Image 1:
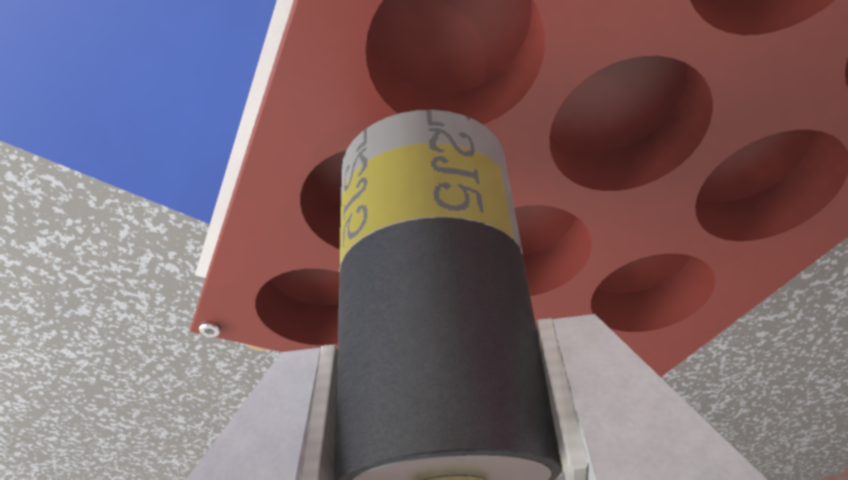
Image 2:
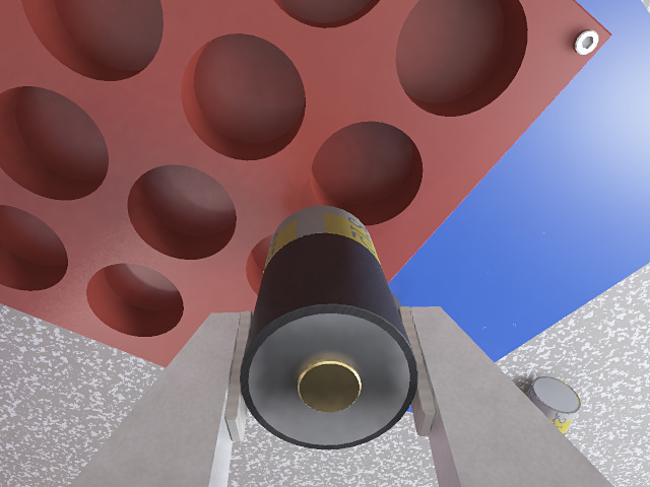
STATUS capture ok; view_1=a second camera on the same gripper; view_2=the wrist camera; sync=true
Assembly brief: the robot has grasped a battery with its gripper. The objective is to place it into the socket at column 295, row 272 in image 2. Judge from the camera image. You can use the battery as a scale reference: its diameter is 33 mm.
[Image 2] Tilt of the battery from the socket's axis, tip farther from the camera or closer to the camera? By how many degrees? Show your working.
If it were straight, the battery would be seen about 33° from end-on
It's seen about 23° from end-on
Its rear end leans 33 - 23 = 10° closer to the camera, so its tip points farther from the camera
So: Farther, 10°
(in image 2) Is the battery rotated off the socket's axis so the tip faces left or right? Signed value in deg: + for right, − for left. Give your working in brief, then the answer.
Tip at (321, 255)
50 mm back along its center line: (327, 348)
If it were straight, that would be at (327, 381)
The difference has a component of 1.2 px left
At about 4.7 px/mm, that's 1.2 / 4.7 = 0.3 mm
Its rear end leans asin(0.3 / 50) = 0° that way
So: 0
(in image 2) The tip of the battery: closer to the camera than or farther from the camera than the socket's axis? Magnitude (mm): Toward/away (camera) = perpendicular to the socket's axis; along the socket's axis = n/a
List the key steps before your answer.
Image 2: tip at (321, 255), socket at (295, 272)
Image 1: tip at (423, 169), socket at (455, 55)
Let g be the gap along the axis, d the offset away from image 2's camera, and s the offset to the right in image 2
s ≈ 8.8 mm
In image 2 it looks -5.7 mm out along the axis: 0.58 g + 0.81 d - 0.04 s = -5.7
In image 1 it looks 20.9 mm out along the axis: 0.47 g - 0.88 d - 0.05 s = 20.9
Solving: g = 14.1 mm, d = -16.7 mm
So: Closer, 16.7 mm
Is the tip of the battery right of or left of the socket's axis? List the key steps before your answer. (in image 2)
Tip at (321, 255), socket at (295, 272)
Gap along the axis ≈ 14.1 mm
Pushed straight in, it lands at (320, 232)
Its miss has a component of 24.9 px right
Scale that way ≈ 2.82 px/mm
Offset = 24.9 / 2.82 = 8.8 mm
So: Right
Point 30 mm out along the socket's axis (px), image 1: (468, 143)
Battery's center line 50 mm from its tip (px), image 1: (442, 409)
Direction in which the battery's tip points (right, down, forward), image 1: [-0.06, -0.82, 0.57]
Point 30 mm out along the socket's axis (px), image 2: (292, 329)
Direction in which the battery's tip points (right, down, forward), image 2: [-0.01, -0.36, 0.93]
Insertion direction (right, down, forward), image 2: [-0.01, -0.52, 0.85]
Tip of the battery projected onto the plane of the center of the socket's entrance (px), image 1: (421, 129)
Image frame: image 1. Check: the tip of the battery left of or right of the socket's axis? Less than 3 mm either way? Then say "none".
Left
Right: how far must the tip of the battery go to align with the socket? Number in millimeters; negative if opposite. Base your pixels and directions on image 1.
8.6
